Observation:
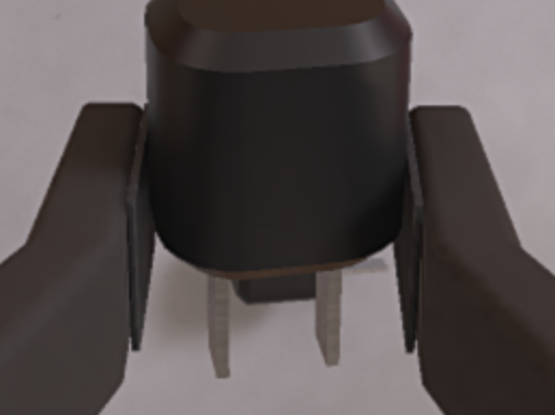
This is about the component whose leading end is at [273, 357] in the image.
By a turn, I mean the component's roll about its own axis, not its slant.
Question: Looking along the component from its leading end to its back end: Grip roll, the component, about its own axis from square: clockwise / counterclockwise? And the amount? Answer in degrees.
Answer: clockwise, 11 degrees
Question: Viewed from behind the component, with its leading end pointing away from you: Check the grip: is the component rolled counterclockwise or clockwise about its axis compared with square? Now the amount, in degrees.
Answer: counterclockwise, 11 degrees
